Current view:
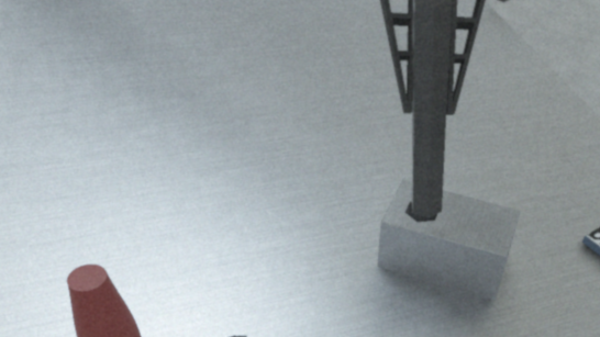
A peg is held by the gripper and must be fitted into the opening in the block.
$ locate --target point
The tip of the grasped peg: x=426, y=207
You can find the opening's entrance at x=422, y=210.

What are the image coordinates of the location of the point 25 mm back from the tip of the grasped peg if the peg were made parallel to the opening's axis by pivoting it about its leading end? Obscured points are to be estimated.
x=433, y=158
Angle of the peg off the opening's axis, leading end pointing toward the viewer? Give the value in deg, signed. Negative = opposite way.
1
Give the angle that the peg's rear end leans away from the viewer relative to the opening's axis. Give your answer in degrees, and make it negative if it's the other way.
1
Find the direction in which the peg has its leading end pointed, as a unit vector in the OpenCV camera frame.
[-0.01, 0.72, 0.69]
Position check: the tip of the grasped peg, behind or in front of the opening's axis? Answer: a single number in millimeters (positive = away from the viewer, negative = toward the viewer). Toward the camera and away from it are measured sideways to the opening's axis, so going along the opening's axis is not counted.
-11.3
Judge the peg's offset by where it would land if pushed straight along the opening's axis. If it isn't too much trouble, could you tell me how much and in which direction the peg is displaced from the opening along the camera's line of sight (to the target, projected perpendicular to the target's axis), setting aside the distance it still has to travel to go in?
11.3 mm toward the camera
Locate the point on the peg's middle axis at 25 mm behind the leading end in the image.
x=428, y=157
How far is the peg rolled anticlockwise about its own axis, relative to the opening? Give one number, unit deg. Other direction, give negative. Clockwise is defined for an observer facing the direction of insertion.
21
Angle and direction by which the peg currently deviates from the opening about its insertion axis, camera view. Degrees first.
21° counterclockwise
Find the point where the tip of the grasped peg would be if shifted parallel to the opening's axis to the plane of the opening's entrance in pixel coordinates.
x=423, y=228
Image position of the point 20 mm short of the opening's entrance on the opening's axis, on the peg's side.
x=427, y=175
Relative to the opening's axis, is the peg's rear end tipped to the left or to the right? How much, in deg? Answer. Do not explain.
5° left
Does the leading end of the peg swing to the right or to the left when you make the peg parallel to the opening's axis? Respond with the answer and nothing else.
left
